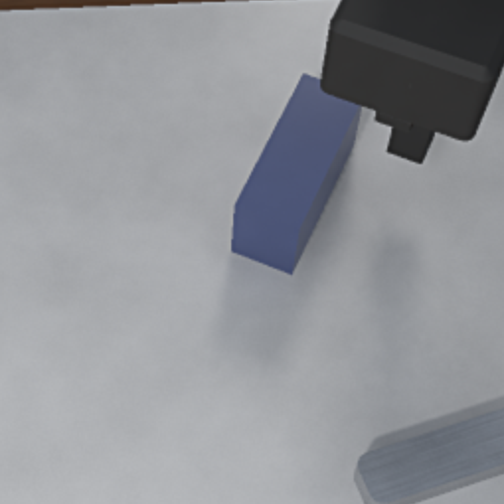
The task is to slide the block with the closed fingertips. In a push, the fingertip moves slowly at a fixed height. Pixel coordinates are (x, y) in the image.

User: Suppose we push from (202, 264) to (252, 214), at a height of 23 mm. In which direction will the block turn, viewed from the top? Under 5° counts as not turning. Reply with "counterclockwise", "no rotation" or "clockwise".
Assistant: no rotation
